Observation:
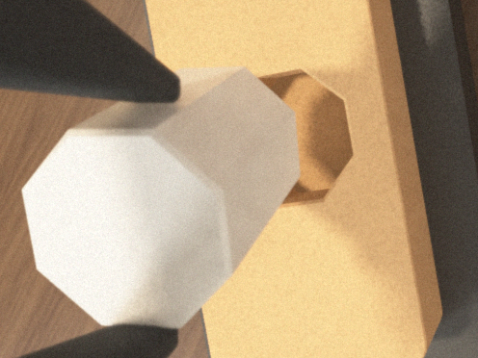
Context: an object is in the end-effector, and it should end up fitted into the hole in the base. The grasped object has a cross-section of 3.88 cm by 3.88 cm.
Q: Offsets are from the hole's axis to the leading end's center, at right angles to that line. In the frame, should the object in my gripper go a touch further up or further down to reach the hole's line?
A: down
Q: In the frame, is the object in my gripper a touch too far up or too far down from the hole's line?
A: up
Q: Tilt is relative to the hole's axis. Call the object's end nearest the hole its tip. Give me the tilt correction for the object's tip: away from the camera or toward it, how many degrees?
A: Toward the camera, 2°
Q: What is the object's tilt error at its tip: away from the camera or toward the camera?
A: The tip is off by 2° away from the camera.
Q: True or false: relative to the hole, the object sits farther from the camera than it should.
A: True
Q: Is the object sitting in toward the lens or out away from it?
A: out
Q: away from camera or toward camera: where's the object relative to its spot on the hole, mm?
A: away from camera, 1 mm
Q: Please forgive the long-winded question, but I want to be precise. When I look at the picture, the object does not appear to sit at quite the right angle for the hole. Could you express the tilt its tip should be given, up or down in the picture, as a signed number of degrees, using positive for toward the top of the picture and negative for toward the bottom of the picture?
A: -12°
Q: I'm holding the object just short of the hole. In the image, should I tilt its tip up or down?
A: Down
